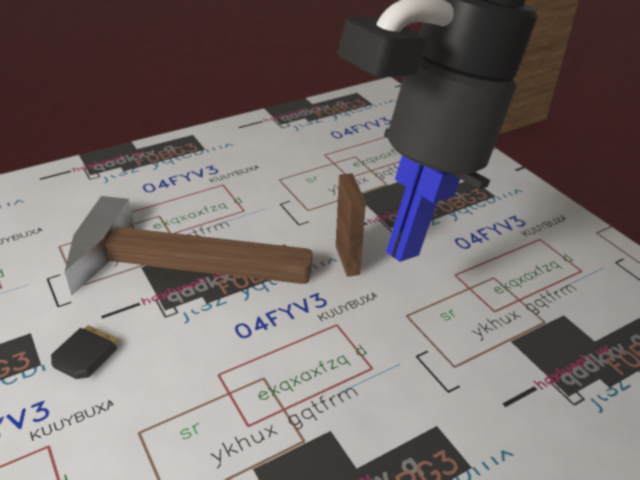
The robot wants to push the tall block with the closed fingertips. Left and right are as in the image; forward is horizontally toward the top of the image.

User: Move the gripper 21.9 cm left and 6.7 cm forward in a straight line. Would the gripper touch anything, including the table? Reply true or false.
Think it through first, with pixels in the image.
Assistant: Path of the gripper's tip: (402, 254) to (135, 198)
Height above the table: 6.6 cm to 6.6 cm
Nothing is in the way.
Answer: false
